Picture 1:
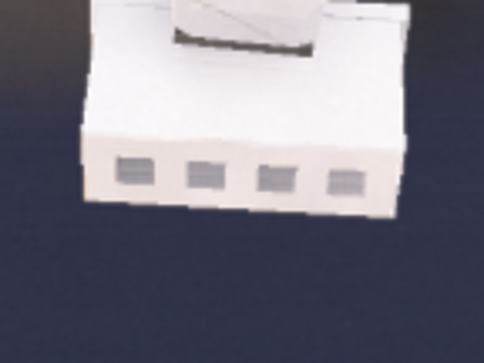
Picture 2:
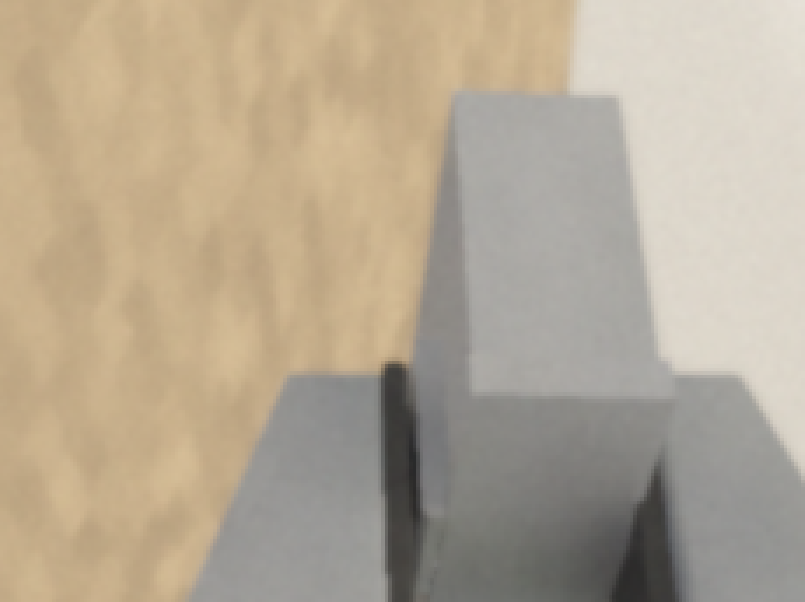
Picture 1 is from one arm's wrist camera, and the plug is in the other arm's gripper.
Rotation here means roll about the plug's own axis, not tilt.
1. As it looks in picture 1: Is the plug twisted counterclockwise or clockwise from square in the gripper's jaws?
counterclockwise

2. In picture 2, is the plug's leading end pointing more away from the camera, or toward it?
away

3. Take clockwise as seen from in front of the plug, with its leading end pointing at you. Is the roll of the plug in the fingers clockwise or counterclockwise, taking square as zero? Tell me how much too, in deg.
counterclockwise, 4 degrees
